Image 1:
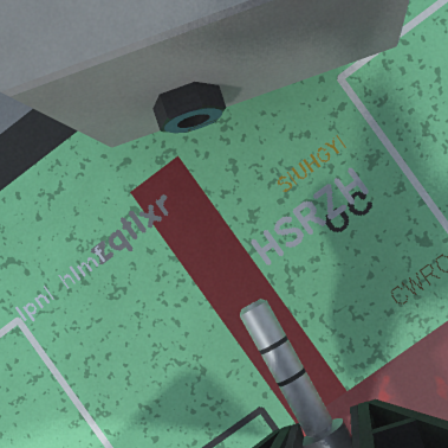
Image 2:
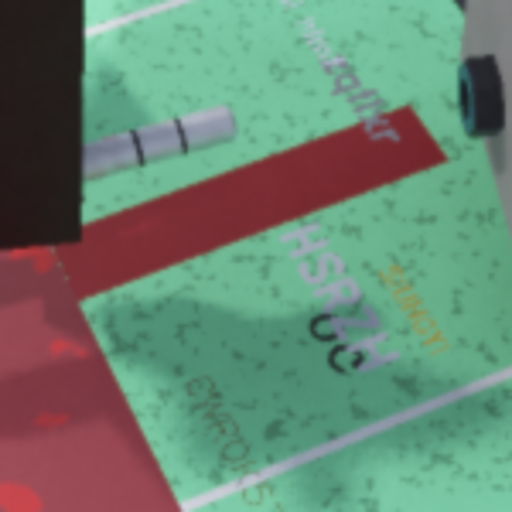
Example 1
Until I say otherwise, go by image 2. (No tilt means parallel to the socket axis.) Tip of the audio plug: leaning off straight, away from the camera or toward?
Away
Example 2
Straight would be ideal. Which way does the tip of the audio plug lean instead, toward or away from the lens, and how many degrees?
Away from the lens, 5°
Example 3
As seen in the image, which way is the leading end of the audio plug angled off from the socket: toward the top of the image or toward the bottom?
top
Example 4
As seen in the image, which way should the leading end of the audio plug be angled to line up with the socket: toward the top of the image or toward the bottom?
bottom
